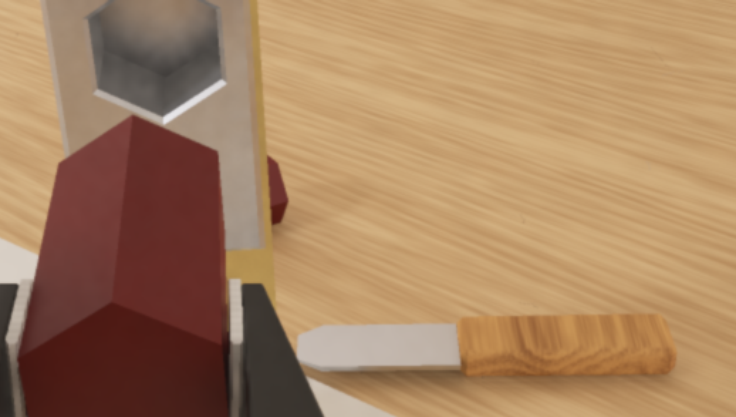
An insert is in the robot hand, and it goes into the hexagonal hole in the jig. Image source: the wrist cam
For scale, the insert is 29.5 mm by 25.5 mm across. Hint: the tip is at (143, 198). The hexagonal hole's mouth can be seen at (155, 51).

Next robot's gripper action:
It's lined up and straight, so push it straight in.
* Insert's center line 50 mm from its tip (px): (127, 379)
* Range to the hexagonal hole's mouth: 26.6 cm
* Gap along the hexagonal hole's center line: 63.0 mm
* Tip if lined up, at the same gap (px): (143, 198)
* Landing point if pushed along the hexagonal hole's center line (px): (155, 51)
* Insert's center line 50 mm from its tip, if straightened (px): (127, 380)
